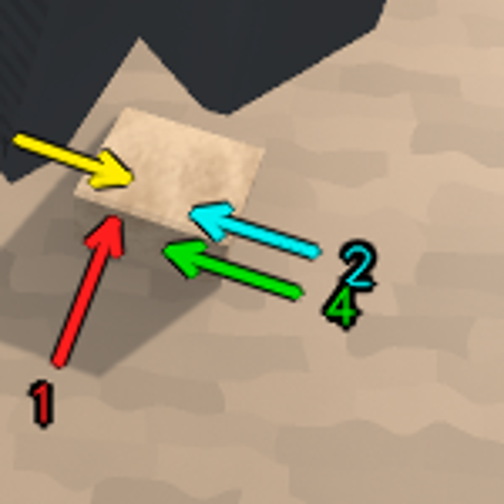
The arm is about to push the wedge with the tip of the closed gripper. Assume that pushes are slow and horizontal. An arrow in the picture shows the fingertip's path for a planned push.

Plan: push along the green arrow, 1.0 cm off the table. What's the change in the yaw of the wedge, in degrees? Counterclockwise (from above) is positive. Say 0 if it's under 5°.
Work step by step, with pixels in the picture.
The push goes from [296, 292] to [171, 250].
In the picture, it goes mostly left.
The center of mass is at [166, 198].
The push's line passes below the center of mass.
Pushing left, below the center of mass, turns it clockwise.
Answer: -36
